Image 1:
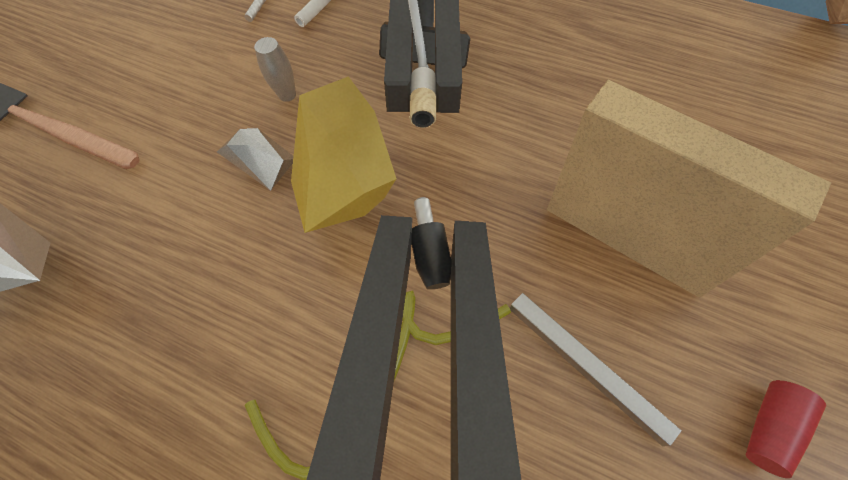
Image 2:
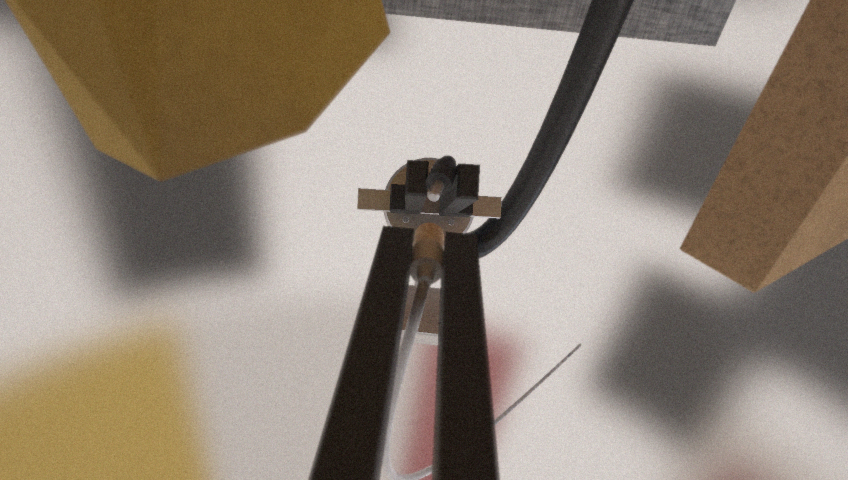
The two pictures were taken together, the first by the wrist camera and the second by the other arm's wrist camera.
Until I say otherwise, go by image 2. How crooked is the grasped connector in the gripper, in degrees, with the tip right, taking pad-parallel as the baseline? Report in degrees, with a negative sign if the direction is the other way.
-14

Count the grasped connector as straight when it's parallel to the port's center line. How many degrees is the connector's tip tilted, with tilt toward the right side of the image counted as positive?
-11°

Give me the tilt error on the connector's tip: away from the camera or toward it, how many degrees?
Away from the camera, 11°

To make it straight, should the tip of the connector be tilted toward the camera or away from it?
The tip should be tilted 11° toward the camera.

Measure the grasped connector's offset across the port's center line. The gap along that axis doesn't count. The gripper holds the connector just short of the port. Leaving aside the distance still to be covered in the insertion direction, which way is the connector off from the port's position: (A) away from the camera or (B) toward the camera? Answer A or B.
A

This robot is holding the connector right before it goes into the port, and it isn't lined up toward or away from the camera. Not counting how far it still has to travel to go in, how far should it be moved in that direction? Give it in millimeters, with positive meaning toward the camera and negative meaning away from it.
+3.1 mm
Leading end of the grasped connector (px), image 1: [421, 199]
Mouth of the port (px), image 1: [422, 119]
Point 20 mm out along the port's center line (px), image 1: [422, 158]
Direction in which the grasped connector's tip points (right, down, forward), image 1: [-0.18, -0.94, 0.29]
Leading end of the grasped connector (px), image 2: [432, 197]
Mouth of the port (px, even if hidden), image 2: [429, 235]
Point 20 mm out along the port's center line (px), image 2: [431, 211]
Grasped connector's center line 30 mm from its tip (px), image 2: [447, 163]
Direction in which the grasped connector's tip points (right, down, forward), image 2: [-0.24, 0.63, -0.74]
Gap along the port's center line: 40.7 mm
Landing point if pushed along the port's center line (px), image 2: [428, 242]
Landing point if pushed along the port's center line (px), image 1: [422, 113]

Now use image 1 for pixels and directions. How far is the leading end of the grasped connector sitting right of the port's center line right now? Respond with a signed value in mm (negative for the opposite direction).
-0.2
